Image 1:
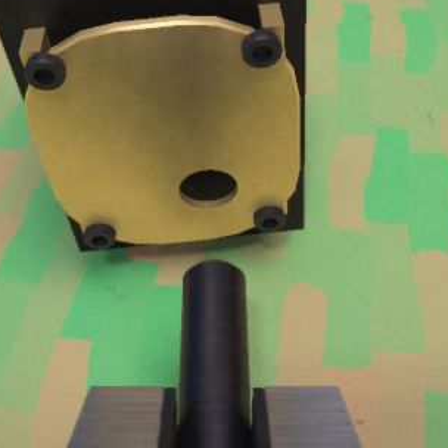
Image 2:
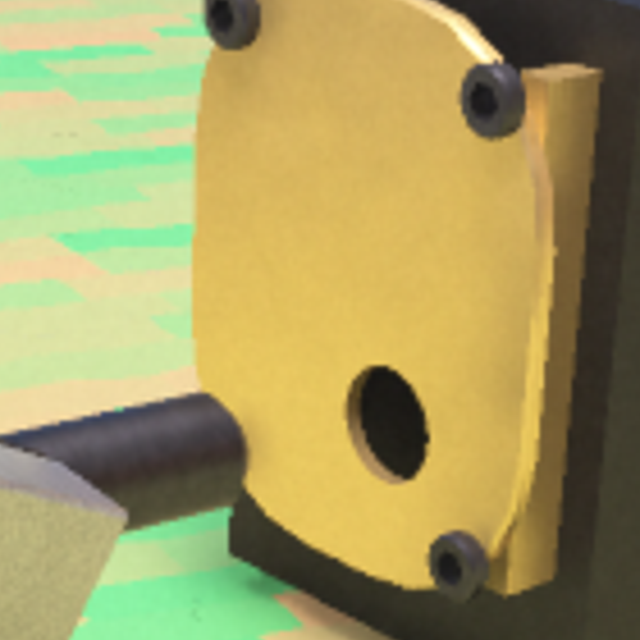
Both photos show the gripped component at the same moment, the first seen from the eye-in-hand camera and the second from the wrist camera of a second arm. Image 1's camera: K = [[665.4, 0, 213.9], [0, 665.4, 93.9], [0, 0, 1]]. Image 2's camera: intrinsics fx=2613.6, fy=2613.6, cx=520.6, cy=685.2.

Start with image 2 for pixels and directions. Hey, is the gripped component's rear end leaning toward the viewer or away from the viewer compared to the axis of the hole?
away
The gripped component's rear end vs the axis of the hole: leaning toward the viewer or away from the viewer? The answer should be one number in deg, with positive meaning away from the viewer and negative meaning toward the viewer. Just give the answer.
3
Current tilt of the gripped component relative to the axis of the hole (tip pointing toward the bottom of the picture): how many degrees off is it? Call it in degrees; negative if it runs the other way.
2
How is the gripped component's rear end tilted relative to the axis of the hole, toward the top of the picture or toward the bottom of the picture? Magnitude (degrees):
2° up
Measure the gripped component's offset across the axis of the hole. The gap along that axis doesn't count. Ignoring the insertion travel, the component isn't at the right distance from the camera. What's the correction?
Move it farther from the camera.
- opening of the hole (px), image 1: (208,189)
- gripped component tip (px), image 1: (214,272)
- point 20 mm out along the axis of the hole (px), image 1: (215,295)
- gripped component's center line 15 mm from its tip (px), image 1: (214,372)
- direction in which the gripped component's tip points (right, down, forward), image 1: [0.00, -0.67, 0.75]
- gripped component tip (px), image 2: (223,447)
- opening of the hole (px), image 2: (386,424)
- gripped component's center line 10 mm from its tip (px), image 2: (115,472)
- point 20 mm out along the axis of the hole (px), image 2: (197,479)
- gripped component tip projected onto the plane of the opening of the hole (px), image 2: (388,401)
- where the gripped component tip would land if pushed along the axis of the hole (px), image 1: (207,181)
